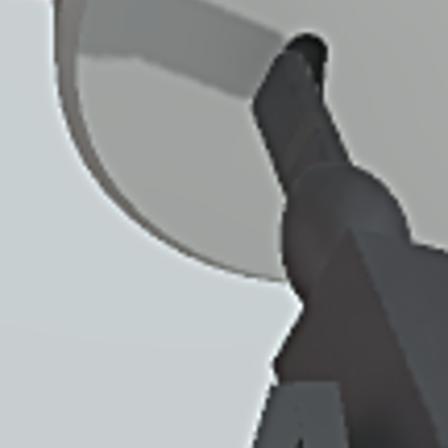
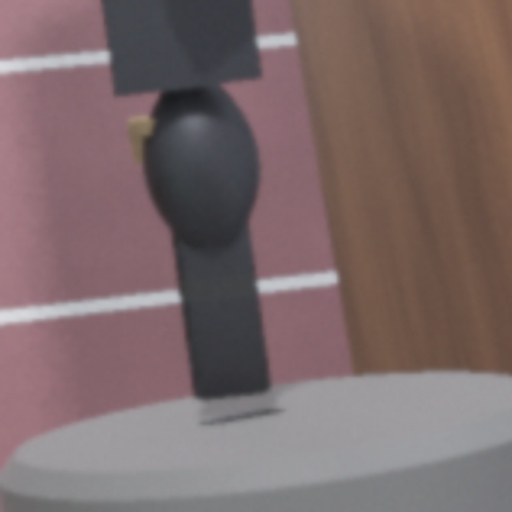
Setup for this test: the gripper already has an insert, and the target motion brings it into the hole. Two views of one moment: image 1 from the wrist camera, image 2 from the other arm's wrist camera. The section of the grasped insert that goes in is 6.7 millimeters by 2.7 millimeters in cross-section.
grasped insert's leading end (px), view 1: [277, 83]
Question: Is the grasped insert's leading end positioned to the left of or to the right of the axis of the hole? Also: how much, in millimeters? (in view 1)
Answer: left, 2 mm
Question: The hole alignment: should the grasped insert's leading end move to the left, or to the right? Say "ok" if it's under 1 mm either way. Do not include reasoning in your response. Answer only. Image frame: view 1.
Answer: right
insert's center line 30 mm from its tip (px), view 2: [184, 44]
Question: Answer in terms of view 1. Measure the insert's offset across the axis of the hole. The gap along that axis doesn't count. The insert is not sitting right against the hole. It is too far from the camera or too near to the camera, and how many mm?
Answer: Too near to the camera, by 1 mm.
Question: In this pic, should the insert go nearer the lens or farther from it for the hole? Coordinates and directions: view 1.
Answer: Farther
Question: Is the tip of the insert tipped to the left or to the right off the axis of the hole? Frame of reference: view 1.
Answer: left
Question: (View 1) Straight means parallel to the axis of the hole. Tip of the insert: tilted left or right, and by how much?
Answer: Left by 7°
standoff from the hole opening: 2 mm
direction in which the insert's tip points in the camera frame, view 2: [0.14, 0.99, 0.00]
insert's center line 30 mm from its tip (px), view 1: [387, 345]
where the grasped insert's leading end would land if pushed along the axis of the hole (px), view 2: [235, 413]
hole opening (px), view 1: [303, 74]
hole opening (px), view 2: [242, 416]
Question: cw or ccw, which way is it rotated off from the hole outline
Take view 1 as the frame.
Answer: cw
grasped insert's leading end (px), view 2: [232, 393]
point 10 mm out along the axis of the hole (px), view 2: [224, 296]
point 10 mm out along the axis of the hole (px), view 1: [319, 147]
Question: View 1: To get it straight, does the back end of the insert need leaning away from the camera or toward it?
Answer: Toward the camera
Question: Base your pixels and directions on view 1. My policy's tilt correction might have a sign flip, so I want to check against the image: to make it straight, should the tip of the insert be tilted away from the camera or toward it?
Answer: The tip should be tilted away from the camera.
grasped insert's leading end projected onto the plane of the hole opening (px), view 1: [275, 71]
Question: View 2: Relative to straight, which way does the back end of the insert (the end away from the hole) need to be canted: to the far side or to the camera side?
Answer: Far side
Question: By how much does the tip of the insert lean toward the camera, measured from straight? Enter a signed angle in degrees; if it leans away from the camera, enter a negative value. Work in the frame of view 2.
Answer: -8°
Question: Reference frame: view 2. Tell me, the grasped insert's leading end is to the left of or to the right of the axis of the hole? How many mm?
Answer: left, 1 mm
